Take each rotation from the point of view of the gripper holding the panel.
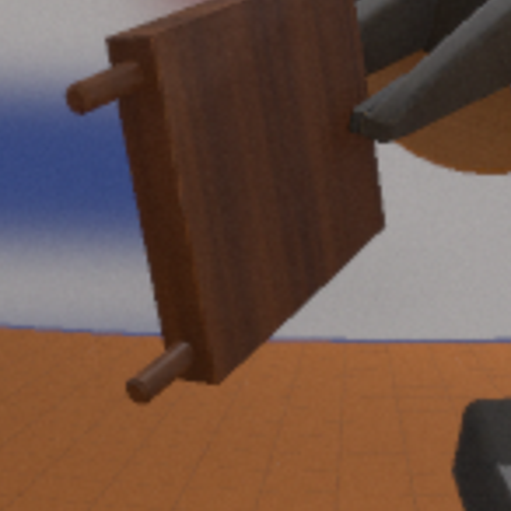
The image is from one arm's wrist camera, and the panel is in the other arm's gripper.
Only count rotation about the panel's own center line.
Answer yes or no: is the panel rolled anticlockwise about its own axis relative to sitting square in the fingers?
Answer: no
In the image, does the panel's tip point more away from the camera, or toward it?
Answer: toward
